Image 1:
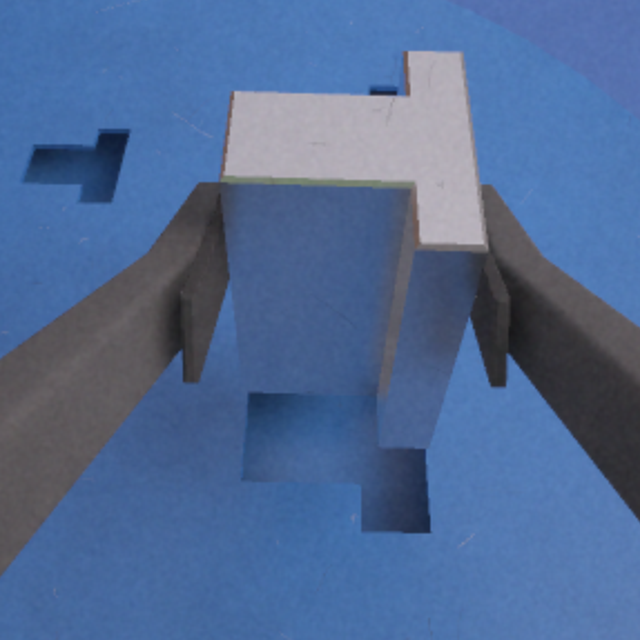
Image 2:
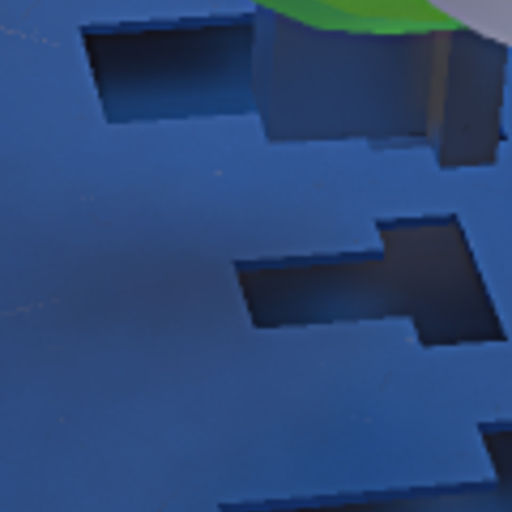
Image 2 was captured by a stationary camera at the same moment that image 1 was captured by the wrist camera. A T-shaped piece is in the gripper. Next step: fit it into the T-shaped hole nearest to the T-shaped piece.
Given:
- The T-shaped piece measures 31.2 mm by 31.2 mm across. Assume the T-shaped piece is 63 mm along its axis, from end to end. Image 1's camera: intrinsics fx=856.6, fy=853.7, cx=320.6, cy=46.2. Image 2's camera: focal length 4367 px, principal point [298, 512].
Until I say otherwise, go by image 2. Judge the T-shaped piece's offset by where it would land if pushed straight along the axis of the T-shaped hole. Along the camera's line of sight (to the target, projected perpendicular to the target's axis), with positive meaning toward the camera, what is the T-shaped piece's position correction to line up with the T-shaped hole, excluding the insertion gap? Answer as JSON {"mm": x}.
{"mm": 1.3}
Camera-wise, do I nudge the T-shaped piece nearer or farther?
nearer
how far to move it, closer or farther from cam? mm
closer, 1.3 mm
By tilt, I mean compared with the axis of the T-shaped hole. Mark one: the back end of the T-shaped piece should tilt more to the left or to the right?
left
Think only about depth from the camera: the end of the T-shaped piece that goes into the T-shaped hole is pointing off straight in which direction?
Away from the camera
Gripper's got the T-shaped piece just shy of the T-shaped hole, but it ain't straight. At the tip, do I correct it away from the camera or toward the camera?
Toward
